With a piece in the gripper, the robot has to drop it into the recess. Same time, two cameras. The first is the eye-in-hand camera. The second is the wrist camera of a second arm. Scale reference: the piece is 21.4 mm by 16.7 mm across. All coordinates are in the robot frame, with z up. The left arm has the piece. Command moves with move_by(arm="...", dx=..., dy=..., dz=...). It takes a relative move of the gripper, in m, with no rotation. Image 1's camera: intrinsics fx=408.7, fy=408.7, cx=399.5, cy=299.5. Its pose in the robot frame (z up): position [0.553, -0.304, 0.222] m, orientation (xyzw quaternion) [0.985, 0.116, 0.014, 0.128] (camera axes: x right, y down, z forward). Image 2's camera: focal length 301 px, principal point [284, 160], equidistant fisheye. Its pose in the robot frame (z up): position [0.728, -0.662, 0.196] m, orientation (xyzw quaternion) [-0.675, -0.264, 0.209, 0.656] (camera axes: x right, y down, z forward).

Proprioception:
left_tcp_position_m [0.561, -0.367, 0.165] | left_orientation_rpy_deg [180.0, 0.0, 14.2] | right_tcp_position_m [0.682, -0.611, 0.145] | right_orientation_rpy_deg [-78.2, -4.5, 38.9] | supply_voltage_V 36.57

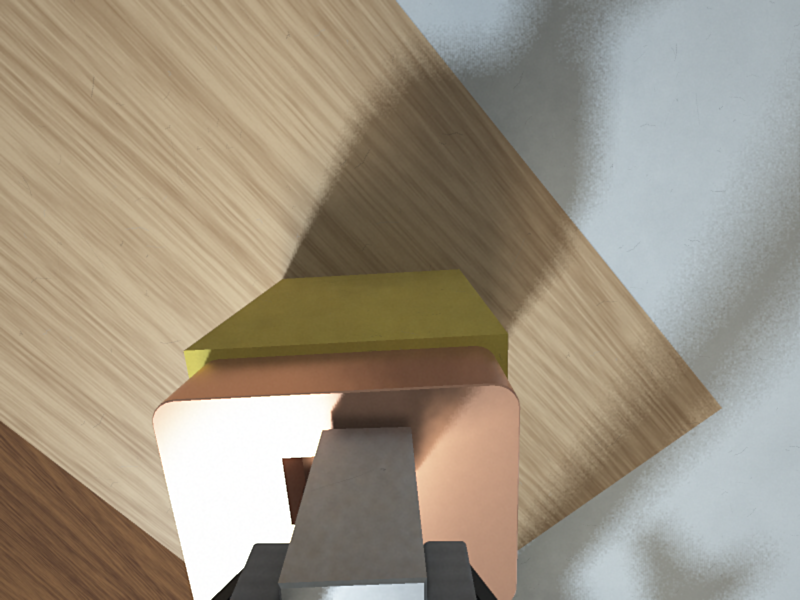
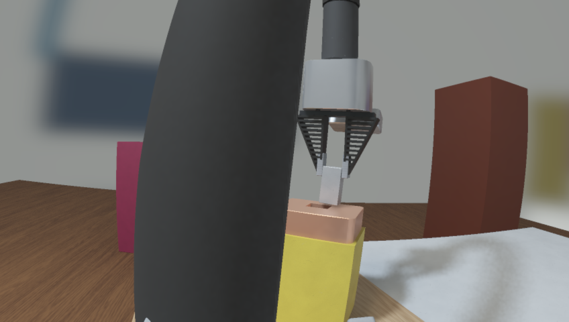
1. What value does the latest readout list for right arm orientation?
[-78.2, -4.5, 38.9]
